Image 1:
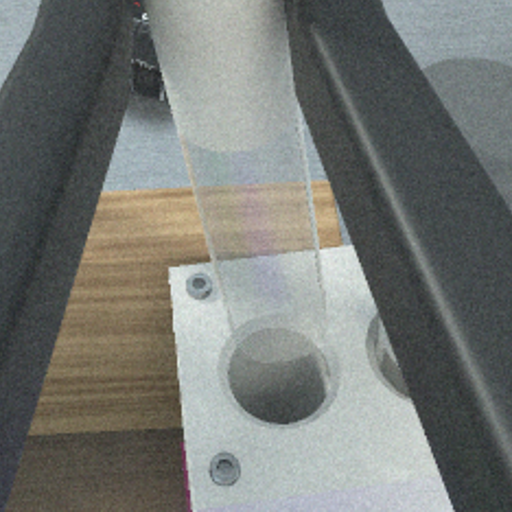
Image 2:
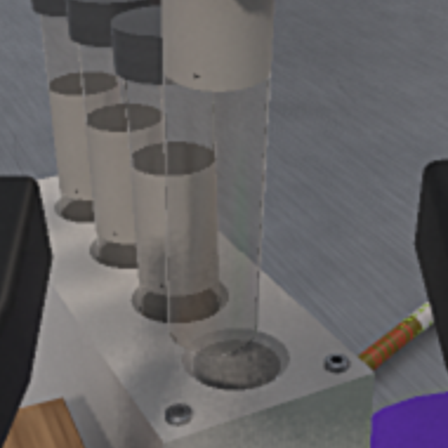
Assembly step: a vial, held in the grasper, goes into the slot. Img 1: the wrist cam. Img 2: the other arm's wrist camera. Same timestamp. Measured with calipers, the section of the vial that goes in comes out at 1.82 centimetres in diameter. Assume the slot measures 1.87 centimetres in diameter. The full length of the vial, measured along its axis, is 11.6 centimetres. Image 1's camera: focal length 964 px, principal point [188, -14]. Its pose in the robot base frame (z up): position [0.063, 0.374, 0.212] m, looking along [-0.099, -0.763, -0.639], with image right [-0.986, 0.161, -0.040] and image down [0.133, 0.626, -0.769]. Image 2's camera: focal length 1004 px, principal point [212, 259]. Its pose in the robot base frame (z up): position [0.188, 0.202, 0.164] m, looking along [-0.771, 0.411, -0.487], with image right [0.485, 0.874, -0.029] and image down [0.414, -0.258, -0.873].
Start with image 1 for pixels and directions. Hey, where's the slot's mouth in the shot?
[279, 368]

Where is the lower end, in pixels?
[278, 319]

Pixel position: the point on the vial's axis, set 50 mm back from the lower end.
[241, 136]

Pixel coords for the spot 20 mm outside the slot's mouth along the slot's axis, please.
[281, 308]

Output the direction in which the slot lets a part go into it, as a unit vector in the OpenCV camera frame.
[0.04, 0.77, 0.64]

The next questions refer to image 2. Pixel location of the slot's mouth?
[235, 357]

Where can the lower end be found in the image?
[212, 328]

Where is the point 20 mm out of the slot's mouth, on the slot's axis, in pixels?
[234, 274]

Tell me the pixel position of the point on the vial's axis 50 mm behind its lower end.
[216, 106]

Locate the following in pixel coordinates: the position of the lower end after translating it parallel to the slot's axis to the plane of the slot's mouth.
[213, 362]

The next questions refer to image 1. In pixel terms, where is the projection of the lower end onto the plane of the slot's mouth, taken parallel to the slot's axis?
[277, 344]

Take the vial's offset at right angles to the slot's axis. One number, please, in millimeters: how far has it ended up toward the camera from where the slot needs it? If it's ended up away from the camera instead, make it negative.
-5 mm

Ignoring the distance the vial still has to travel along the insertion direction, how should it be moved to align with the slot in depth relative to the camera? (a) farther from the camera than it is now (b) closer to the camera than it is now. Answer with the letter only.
b

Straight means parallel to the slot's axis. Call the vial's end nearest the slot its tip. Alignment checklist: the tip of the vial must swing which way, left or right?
left

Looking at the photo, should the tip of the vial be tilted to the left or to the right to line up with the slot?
To the left.

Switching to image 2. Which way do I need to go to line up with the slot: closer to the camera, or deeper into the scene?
Deeper into the scene.

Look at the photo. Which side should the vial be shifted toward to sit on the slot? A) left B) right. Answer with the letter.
B

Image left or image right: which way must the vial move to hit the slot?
Image right
